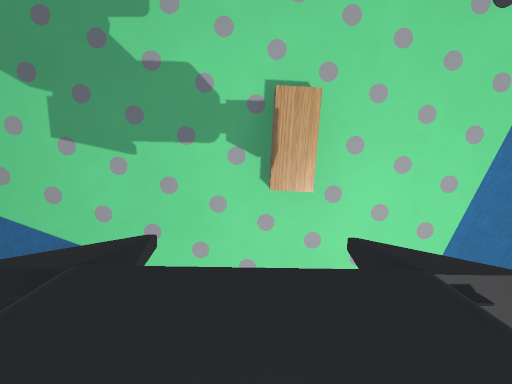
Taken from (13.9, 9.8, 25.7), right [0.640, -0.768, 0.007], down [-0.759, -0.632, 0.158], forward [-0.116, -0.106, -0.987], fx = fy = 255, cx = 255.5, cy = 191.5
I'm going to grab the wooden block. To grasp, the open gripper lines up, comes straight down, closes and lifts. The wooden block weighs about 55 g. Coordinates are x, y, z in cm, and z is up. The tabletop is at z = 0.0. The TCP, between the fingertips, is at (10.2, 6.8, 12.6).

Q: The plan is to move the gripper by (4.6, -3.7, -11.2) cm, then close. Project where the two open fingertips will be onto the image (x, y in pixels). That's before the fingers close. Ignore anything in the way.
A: (259, 188) and (365, 190)

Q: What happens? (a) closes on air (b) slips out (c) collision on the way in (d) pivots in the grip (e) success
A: e

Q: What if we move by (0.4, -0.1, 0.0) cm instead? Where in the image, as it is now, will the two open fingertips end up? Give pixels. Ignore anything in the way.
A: (162, 235) and (353, 238)

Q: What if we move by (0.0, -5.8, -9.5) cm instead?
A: (246, 243) and (356, 245)

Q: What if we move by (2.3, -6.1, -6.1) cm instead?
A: (266, 238) and (395, 240)

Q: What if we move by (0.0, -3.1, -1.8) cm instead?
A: (208, 261) and (373, 263)
